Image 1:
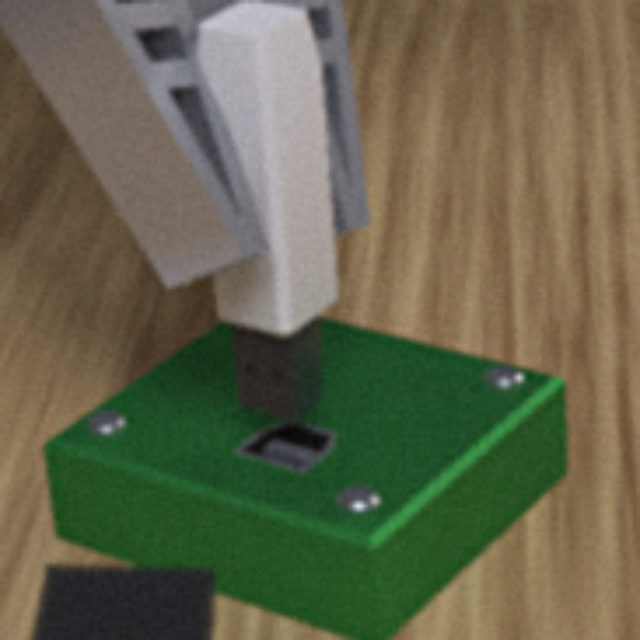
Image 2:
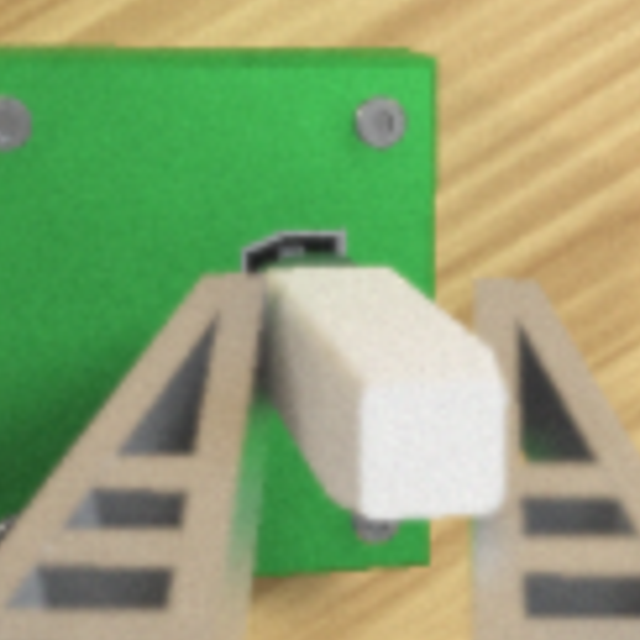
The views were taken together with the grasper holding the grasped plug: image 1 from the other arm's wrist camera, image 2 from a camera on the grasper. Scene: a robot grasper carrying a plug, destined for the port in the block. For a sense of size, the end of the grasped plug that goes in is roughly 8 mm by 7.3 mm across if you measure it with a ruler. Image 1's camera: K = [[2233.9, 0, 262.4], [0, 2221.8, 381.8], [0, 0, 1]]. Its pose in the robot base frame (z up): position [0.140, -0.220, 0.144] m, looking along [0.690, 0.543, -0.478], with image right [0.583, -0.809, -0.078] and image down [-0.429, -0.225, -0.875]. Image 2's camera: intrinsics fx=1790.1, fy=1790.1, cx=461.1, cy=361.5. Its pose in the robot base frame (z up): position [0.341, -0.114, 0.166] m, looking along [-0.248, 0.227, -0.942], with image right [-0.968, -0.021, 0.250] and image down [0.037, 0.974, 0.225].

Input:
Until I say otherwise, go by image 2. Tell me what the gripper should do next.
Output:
It's lined up and straight, so guide it straight in.
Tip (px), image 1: (286, 402)
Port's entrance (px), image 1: (290, 444)
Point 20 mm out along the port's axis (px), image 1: (277, 290)
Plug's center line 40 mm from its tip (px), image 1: (257, 75)
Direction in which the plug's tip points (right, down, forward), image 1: [0.08, 0.87, 0.48]
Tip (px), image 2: (301, 300)
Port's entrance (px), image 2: (293, 286)
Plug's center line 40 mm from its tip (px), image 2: (409, 422)
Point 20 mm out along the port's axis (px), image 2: (335, 334)
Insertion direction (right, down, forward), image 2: [-0.25, -0.22, 0.94]
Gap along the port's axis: 5.4 mm
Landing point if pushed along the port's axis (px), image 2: (290, 288)
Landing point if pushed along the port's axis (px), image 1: (290, 443)
